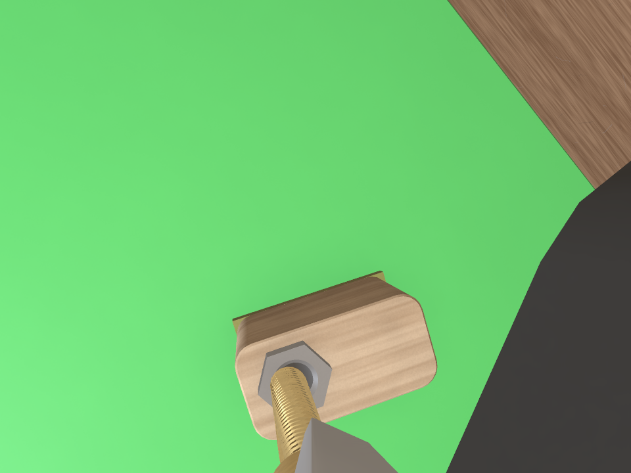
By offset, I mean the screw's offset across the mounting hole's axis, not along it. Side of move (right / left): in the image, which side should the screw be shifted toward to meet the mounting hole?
Right
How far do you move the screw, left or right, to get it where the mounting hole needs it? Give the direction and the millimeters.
3.3 mm right
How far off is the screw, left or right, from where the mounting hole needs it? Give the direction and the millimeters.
3.3 mm left
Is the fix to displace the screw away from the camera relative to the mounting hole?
Yes
